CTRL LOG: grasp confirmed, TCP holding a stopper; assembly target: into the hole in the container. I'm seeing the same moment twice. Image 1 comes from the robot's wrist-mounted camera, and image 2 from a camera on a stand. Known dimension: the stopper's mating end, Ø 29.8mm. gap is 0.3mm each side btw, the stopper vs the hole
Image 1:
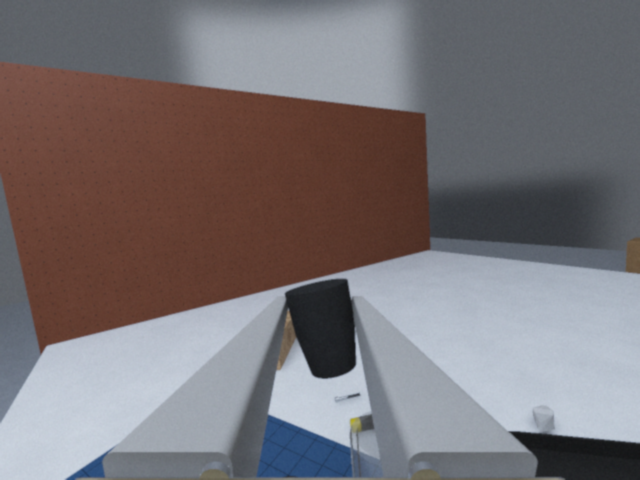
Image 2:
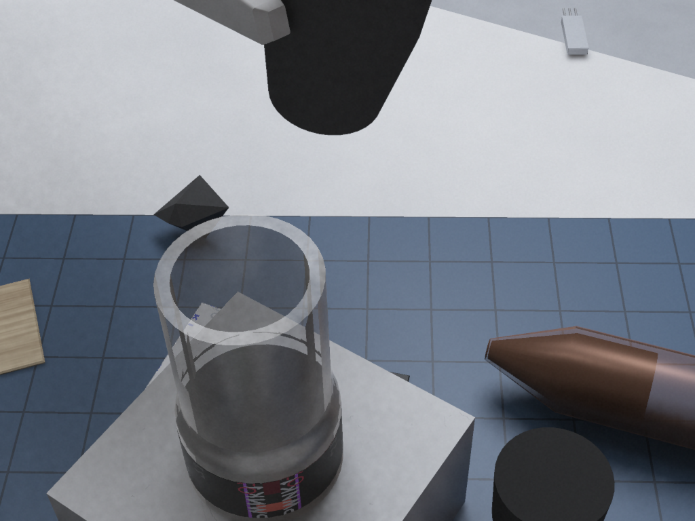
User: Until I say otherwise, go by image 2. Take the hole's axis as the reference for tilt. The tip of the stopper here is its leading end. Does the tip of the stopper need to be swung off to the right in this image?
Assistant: Yes.
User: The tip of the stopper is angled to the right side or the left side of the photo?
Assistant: It is angled to the left side.
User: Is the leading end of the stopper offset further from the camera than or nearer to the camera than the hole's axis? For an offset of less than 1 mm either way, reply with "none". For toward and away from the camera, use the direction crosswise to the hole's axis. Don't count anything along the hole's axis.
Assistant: further
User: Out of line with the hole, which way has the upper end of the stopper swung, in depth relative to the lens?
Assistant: Toward the lens
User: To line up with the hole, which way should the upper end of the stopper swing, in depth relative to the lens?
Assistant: Away from the lens
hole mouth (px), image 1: (386, 434)
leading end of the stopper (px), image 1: (333, 367)
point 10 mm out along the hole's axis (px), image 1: (384, 416)
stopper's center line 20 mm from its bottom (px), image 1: (325, 327)
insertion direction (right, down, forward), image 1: [0.09, 0.99, 0.13]
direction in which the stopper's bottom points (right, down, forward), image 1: [0.21, 0.98, -0.01]
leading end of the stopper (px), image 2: (325, 93)
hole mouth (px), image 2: (239, 276)
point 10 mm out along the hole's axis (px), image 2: (235, 245)
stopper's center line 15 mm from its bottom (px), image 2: (337, 35)
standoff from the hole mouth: 3.97 cm
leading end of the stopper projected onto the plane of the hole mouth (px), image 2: (331, 230)
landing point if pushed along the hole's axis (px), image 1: (339, 440)
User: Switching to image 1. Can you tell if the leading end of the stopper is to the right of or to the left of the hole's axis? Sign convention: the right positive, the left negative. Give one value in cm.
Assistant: -2.35
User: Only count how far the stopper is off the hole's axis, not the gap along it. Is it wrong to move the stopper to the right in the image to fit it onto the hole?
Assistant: No
